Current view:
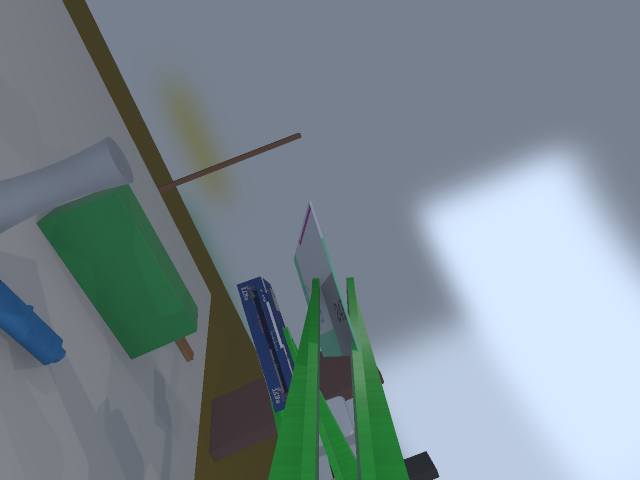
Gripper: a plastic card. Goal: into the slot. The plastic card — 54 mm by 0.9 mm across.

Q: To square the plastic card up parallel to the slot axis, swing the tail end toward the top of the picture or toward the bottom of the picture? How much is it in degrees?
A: 3.3 degrees down
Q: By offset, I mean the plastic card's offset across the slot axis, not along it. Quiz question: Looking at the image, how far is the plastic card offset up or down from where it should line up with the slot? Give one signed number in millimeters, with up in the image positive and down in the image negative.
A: +17.6 mm
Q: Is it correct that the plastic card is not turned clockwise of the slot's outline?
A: No
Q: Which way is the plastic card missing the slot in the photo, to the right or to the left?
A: It's missing it to the right.
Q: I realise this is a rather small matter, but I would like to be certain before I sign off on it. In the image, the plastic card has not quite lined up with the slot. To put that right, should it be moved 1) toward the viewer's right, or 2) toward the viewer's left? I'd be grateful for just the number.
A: 2
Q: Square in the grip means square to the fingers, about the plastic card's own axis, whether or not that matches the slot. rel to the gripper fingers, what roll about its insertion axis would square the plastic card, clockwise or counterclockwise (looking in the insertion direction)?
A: clockwise
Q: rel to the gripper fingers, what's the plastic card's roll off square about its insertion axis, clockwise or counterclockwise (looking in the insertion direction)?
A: counterclockwise
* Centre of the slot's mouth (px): (269, 340)
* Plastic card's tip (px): (308, 306)
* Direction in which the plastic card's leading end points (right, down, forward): [-0.12, 0.28, 0.95]
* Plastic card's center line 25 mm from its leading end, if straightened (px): (305, 303)
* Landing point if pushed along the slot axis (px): (308, 306)
